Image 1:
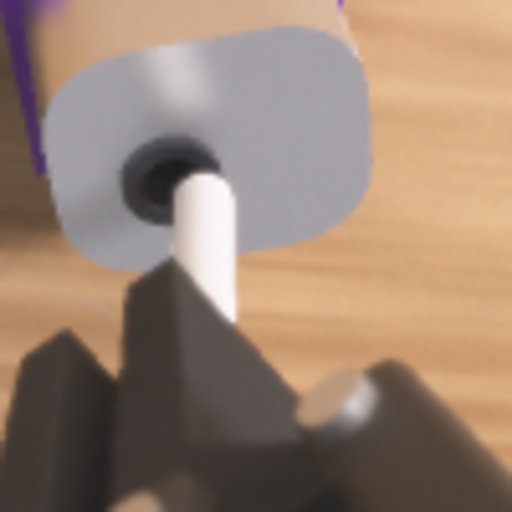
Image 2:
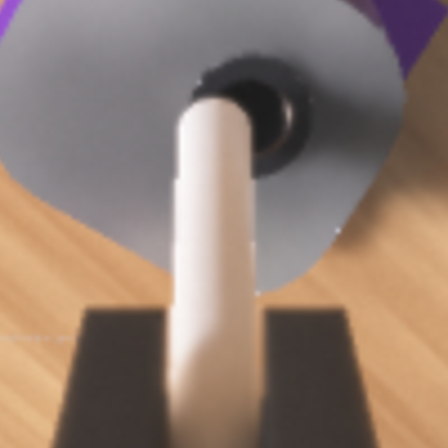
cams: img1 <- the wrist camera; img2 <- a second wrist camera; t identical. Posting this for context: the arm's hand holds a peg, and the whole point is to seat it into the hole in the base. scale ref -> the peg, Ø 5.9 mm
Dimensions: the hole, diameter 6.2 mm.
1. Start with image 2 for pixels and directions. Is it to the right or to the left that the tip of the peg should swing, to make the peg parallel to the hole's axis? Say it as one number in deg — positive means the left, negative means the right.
-1
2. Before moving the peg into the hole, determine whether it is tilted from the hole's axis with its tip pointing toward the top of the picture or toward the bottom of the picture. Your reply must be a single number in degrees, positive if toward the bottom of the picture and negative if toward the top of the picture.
-14
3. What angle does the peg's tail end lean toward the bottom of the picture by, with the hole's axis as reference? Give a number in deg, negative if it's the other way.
14
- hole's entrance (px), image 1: (172, 186)
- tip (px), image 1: (203, 200)
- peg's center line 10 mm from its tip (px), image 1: (202, 247)
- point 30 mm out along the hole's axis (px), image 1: (220, 383)
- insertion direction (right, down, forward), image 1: [-0.18, -0.65, 0.74]
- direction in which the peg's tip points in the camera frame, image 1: [-0.02, -0.51, 0.86]
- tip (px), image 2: (215, 131)
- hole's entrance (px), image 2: (250, 118)
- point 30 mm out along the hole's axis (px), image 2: (252, 223)
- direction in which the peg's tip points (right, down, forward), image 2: [0.00, -0.63, 0.77]
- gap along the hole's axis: 4.8 mm
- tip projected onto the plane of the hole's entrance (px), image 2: (216, 117)
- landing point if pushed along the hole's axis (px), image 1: (195, 171)
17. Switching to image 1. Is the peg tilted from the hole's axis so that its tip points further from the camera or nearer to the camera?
further
